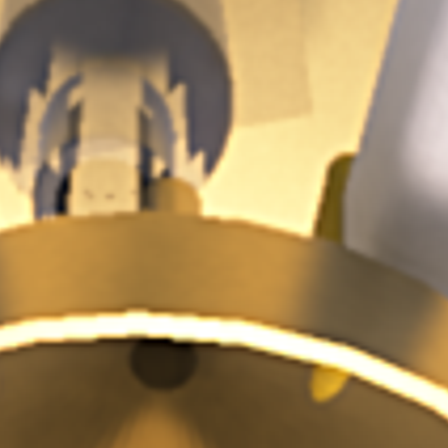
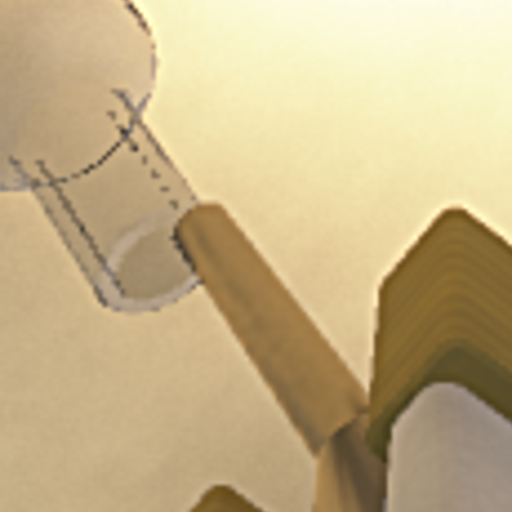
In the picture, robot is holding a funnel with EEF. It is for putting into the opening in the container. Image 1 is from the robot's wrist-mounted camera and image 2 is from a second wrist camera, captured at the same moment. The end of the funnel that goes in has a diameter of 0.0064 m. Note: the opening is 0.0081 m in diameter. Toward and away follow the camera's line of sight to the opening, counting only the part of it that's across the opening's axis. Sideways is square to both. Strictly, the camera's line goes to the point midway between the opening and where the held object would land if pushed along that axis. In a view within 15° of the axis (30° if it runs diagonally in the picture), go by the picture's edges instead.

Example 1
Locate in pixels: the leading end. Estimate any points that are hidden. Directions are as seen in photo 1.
(170, 206)
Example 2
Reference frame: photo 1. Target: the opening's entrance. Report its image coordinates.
(104, 206)
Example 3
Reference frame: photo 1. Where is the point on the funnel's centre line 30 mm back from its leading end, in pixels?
(161, 404)
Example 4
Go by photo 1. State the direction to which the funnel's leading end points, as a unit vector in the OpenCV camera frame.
[0.03, -0.63, 0.77]
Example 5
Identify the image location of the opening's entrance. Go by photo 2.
(159, 263)
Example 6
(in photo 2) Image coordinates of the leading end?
(199, 224)
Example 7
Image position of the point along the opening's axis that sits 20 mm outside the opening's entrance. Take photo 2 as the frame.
(270, 431)
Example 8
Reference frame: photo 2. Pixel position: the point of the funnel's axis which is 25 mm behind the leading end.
(359, 450)
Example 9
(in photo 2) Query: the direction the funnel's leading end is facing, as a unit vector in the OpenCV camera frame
[-0.47, -0.60, 0.65]
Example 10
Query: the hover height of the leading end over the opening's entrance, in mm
1.2 mm
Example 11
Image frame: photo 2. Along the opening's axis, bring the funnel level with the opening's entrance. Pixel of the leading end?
(192, 215)
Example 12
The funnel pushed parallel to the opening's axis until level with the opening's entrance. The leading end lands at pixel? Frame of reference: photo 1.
(170, 201)
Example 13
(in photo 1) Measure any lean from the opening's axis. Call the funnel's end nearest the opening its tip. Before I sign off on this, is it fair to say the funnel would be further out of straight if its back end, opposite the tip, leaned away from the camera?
Yes
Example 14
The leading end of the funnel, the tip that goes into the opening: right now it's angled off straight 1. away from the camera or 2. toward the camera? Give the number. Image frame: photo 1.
2
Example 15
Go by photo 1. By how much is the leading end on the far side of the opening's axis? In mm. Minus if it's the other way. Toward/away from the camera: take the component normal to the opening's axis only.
-0.5
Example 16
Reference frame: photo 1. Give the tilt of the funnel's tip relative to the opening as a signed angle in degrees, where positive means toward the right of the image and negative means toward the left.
+2°
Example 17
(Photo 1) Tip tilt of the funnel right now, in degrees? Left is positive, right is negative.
-2°
